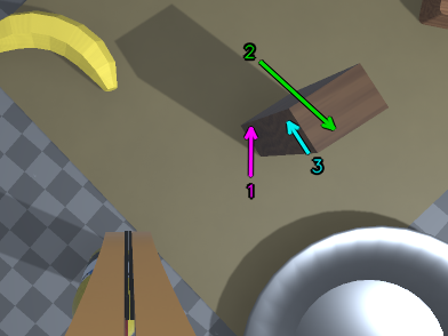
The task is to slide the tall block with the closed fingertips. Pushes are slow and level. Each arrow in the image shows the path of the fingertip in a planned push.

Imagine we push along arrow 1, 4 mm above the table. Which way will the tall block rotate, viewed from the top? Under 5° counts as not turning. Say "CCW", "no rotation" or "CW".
CW
